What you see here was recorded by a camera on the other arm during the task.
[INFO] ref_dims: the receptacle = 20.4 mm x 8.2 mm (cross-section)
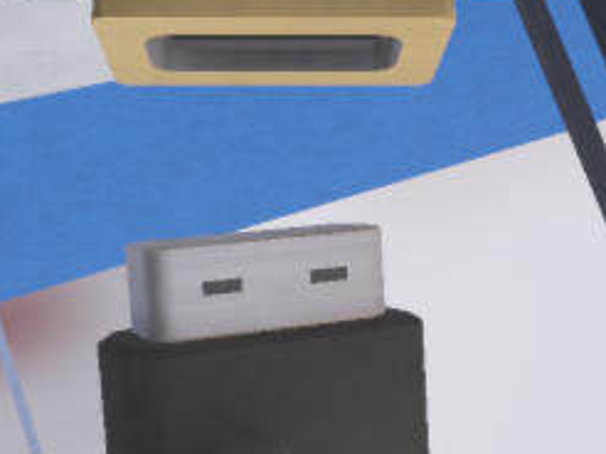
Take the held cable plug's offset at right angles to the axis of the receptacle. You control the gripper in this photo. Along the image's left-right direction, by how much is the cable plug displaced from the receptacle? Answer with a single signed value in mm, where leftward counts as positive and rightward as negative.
+1.5 mm
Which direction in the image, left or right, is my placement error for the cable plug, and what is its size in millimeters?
Left, 1.5 mm
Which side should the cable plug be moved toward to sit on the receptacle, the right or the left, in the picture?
right
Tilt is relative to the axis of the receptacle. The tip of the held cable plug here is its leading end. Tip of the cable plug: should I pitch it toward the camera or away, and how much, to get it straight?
Away, 16°
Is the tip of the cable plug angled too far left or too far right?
Too far left
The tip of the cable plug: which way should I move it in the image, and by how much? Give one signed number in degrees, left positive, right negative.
-4°
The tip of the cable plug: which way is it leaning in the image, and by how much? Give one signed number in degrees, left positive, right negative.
4°
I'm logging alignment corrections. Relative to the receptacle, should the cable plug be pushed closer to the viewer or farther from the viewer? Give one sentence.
It should be pushed closer to the viewer.
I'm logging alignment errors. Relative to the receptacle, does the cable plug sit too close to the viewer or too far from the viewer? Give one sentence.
It sits too far from the viewer.
